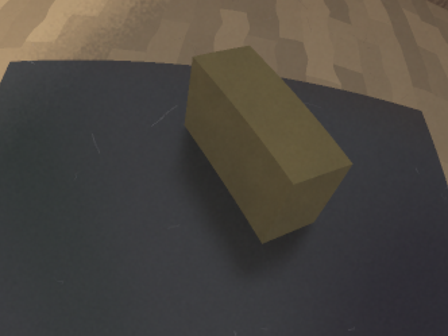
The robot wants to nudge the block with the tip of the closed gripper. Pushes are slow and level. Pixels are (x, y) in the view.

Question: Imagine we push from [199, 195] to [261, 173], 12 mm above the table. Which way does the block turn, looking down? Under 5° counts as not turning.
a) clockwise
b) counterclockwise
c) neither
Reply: b
